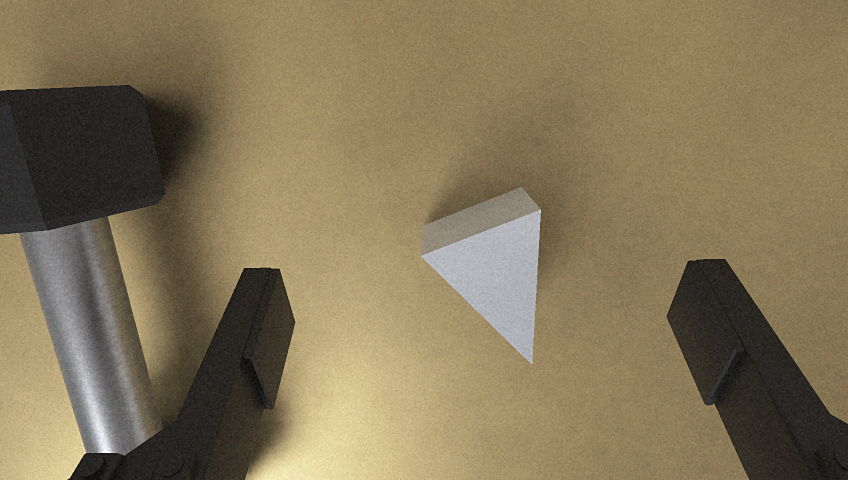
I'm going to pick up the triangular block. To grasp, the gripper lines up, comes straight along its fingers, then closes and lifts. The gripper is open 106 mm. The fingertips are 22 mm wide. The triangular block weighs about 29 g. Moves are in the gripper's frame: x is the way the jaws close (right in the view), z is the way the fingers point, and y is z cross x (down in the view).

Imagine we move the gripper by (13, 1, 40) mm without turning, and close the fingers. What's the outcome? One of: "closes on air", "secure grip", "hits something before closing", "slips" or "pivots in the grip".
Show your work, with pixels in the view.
Open fingertips: (351, 209) and (673, 202)
Their height above the table: 15 mm
Way in: clear.
The fingers overlap it by 29 mm from their tips.
Width at the pads: 35 mm
Once gripped, the pads press on it head-on.
Weight: about 29 g
Center of mass: (492, 259)
The pads can hold that.
Answer: secure grip

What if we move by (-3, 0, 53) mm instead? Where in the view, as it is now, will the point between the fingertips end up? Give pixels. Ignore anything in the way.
(460, 183)

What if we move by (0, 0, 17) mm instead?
(475, 251)

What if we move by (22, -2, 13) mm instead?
(552, 251)

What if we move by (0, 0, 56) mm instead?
(469, 176)
